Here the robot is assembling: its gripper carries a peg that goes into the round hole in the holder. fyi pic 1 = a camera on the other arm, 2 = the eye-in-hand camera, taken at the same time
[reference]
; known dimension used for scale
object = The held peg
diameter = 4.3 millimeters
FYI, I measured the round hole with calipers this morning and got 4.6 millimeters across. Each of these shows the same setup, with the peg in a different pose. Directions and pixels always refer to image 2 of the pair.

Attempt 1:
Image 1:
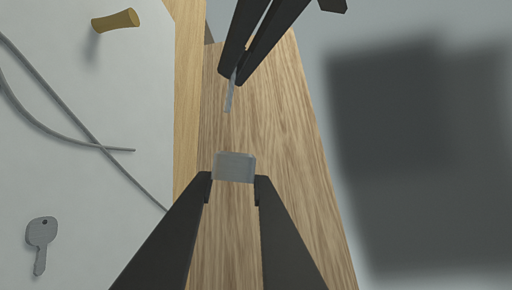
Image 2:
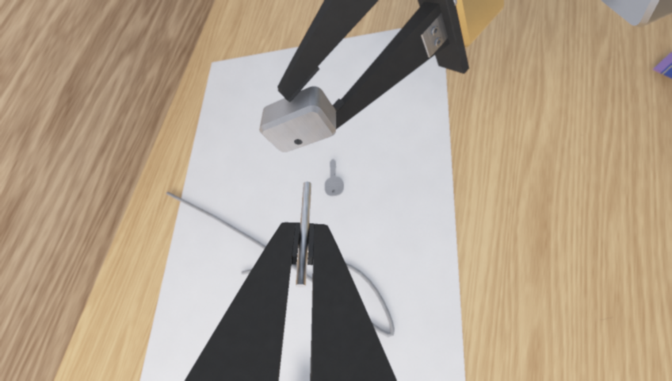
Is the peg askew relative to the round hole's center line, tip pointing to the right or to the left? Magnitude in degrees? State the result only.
Right, 0.1°
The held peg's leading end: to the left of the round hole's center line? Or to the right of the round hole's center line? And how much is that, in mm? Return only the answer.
Right, 6.4 mm
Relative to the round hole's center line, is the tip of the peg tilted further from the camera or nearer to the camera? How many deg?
Further, 1.5°
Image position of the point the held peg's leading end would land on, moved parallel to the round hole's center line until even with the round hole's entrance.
[310, 143]
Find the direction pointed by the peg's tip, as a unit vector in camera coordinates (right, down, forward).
[0.00, -0.83, 0.55]

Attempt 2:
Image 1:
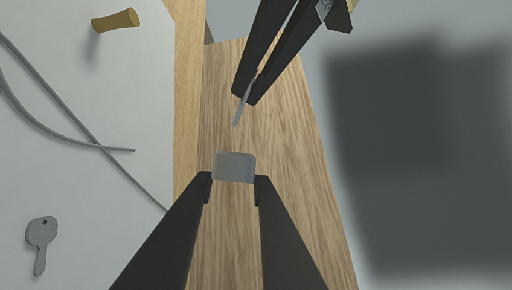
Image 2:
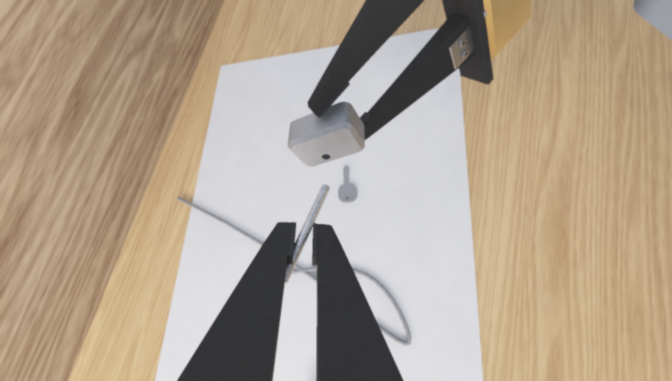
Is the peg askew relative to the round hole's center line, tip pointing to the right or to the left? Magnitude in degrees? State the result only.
Right, 19.5°
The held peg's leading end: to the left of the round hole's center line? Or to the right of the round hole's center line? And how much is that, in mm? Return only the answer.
Right, 0.3 mm
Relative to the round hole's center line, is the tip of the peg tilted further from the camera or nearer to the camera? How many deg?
Further, 2.1°
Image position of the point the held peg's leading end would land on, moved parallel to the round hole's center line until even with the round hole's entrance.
[326, 155]
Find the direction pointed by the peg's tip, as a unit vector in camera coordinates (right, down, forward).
[0.34, -0.78, 0.53]

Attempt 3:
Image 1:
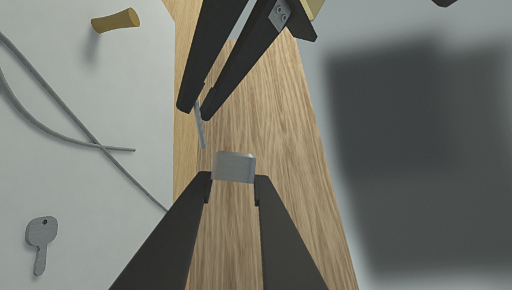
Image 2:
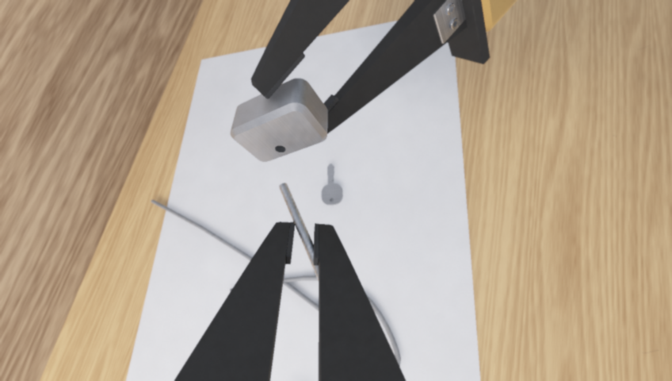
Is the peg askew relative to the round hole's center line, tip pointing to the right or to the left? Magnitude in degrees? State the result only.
Left, 24.8°
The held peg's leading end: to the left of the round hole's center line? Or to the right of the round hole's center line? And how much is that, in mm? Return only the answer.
Right, 3.2 mm
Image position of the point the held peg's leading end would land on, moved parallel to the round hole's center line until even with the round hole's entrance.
[283, 178]
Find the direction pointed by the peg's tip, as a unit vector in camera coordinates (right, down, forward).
[-0.42, -0.79, 0.44]

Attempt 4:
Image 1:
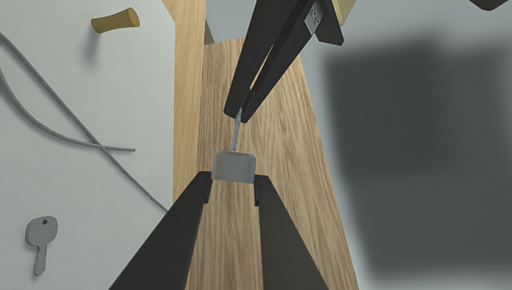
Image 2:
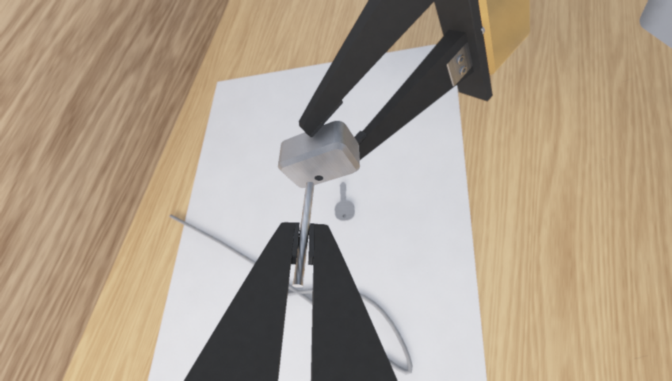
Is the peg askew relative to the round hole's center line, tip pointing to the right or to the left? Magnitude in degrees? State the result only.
Right, 3.0°
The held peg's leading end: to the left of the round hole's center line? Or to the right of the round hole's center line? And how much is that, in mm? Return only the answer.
Left, 4.1 mm
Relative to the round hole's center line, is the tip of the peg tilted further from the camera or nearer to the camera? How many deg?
Nearer, 1.0°
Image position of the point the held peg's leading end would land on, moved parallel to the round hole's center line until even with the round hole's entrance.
[310, 177]
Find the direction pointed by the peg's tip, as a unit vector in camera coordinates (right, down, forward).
[0.05, -0.83, 0.55]

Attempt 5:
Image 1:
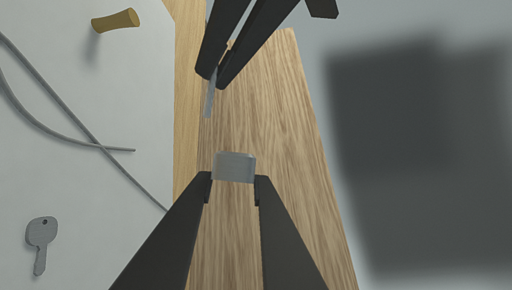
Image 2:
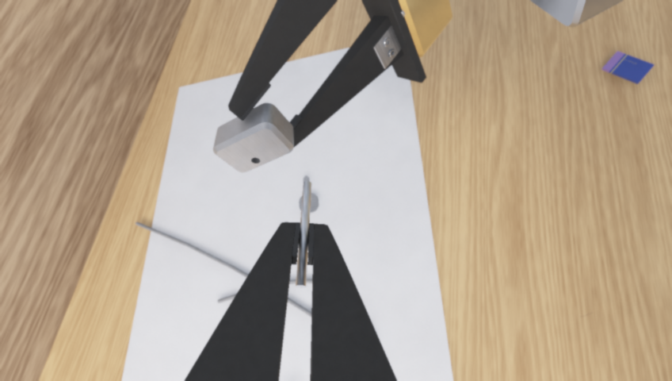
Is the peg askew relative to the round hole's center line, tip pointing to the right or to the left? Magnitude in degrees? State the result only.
Right, 4.5°
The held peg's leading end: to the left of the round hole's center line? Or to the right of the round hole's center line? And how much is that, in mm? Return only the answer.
Right, 26.0 mm
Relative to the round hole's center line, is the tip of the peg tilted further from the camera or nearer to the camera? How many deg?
Nearer, 3.9°
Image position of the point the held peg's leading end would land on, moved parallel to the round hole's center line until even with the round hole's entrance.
[306, 157]
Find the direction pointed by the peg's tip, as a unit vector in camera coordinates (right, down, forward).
[0.00, -0.85, 0.53]
